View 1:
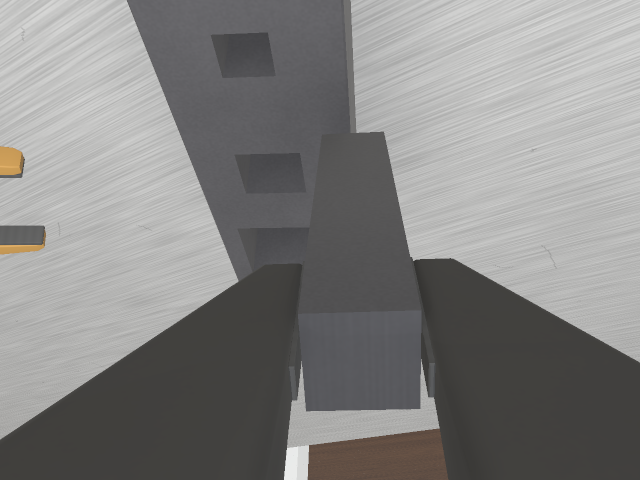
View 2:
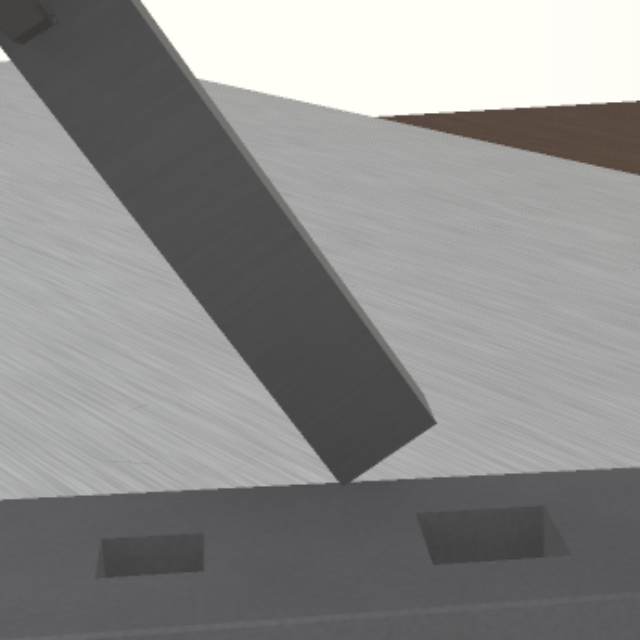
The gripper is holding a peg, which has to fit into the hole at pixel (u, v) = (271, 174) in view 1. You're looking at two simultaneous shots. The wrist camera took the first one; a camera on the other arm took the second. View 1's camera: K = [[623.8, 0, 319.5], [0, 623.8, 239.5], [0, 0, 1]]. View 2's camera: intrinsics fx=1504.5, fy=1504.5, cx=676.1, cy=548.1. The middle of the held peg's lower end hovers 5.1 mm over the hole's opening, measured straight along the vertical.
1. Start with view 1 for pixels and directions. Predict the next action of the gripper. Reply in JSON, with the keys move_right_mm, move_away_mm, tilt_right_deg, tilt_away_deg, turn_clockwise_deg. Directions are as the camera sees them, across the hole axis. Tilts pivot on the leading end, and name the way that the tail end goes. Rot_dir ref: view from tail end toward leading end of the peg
{"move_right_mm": -19.2, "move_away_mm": 12.4, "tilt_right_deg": 2, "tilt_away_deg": 33, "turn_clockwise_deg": 0}
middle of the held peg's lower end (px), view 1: (353, 162)
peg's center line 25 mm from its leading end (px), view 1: (355, 203)
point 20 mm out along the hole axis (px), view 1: (265, 243)
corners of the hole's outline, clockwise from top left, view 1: (234, 154), (299, 152), (306, 192), (246, 193)
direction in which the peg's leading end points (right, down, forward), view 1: [0.04, -0.42, 0.91]
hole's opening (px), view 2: (491, 533)
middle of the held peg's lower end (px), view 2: (384, 438)
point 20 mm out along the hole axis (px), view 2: (491, 367)
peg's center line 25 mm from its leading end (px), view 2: (260, 273)
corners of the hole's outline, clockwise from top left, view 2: (415, 513), (544, 505), (572, 555), (433, 565)
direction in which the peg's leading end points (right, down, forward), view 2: [0.49, 0.75, 0.45]
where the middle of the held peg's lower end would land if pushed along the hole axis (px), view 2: (385, 477)
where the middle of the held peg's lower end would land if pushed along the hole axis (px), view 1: (354, 145)

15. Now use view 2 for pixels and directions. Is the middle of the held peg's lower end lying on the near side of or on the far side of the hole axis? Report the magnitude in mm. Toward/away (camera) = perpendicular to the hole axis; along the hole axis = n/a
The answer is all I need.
19 mm to the far side

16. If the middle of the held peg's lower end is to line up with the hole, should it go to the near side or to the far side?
near side

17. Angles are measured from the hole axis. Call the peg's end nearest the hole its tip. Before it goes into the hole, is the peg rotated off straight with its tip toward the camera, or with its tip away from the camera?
It's rotated with its tip away from the camera.

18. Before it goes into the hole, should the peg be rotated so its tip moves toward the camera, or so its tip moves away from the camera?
It should be rotated so its tip moves toward the camera.

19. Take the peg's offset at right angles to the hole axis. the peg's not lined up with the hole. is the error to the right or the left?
to the left

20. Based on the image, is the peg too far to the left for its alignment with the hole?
Yes
